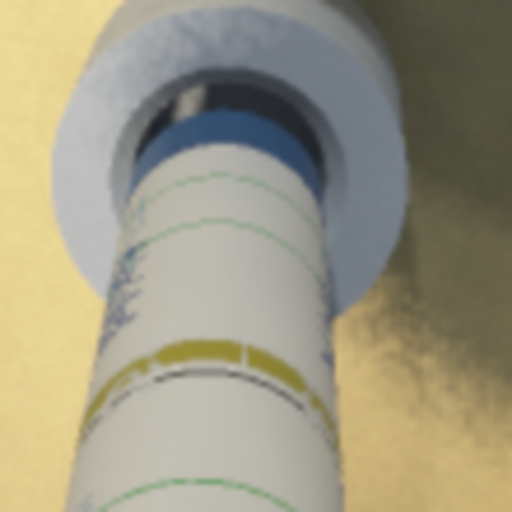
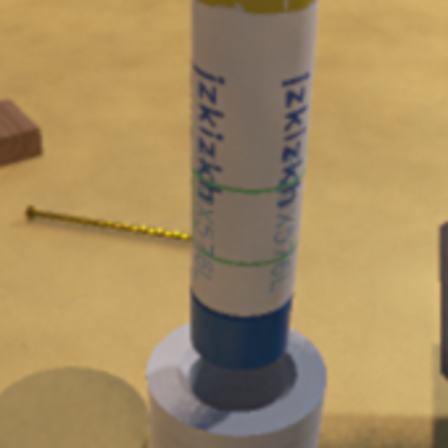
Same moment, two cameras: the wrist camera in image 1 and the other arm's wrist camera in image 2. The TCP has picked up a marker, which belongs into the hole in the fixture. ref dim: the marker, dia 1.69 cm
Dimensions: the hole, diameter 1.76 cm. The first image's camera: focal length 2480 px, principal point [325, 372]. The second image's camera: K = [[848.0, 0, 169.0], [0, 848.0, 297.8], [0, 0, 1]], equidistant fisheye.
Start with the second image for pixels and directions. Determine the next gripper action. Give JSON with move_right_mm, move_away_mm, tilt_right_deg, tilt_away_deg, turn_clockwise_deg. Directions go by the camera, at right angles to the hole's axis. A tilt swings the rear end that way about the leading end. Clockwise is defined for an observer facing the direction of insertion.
{"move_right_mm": -0.1, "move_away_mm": -0.1, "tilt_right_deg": -1, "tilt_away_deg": 1, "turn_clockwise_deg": 0}

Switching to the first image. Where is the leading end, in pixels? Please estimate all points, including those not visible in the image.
[225, 202]

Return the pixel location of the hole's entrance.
[228, 183]

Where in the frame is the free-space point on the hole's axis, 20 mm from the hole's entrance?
[218, 248]

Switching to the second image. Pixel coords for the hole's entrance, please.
[237, 370]

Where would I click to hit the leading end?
[239, 341]

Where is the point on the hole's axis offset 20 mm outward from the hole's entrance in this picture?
[240, 278]

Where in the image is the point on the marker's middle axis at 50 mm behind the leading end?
[252, 67]

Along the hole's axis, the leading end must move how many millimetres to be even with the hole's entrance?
6.7 mm

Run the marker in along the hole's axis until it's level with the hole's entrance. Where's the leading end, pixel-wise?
[237, 370]

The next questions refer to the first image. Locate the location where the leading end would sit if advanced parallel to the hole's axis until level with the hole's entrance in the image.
[228, 182]
